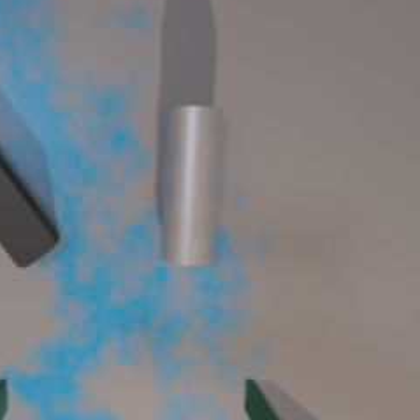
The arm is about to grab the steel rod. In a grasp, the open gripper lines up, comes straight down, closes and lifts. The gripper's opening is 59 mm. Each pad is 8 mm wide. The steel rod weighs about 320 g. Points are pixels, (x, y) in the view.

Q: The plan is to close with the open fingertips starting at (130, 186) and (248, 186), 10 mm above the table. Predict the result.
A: It's held firmly, and lifts cleanly.
